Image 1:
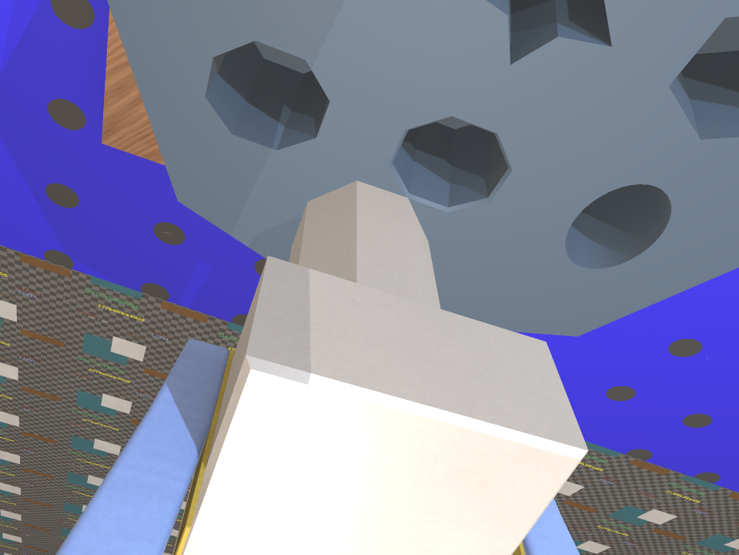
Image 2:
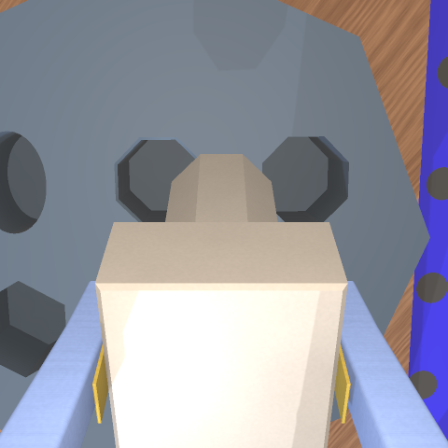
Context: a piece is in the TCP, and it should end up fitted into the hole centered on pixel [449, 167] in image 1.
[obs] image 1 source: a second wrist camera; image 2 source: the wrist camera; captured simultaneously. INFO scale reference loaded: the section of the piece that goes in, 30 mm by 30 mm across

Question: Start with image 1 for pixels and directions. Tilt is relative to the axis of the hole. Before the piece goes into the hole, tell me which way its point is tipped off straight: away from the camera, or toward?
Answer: Away

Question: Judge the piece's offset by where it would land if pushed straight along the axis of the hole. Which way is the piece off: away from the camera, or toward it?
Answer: toward

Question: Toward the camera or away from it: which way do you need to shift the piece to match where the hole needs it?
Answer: Away

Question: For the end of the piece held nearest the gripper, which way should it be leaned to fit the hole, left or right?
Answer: left

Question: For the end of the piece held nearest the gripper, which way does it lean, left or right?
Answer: right
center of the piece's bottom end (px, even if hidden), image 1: (359, 242)
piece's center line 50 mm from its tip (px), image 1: (360, 376)
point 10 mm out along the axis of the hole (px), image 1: (447, 191)
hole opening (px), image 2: (159, 182)
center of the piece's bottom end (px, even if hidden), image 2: (221, 199)
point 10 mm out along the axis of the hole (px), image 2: (157, 184)
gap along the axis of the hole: 41.4 mm
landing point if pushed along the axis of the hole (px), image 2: (217, 187)
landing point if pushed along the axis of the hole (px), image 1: (381, 134)

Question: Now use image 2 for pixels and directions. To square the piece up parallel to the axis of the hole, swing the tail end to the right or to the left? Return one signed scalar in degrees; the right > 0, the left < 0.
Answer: +2

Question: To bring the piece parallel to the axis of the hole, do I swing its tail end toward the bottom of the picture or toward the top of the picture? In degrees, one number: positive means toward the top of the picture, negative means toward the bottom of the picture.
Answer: +20

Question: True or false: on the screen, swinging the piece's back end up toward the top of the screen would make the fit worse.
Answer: False
